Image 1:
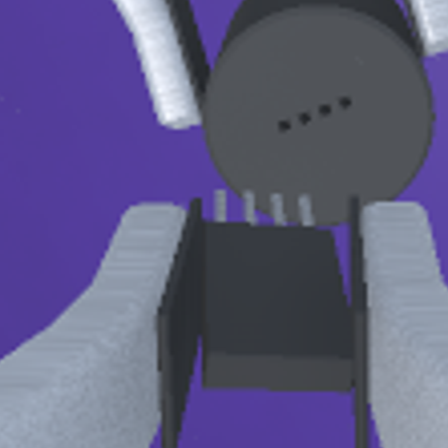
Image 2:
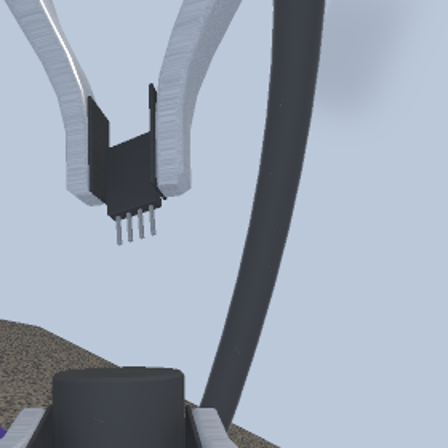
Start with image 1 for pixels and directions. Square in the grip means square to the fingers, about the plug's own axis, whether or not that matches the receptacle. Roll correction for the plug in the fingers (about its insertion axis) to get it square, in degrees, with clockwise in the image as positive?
-10°
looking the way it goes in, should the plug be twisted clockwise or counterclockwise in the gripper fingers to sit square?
counterclockwise
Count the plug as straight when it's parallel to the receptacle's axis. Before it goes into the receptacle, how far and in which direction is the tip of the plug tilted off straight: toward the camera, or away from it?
11° toward the camera
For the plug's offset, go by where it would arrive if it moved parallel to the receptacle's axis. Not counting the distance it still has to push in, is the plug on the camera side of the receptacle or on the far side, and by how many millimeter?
On the camera side, 1.1 mm.
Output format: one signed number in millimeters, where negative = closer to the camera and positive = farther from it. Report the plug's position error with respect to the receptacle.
-1.1
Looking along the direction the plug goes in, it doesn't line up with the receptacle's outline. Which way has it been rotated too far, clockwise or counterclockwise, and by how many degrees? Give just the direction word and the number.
clockwise 30
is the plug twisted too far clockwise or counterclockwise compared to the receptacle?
clockwise
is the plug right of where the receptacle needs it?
no
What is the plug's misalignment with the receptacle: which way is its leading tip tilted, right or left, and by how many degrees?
Left, 7 degrees
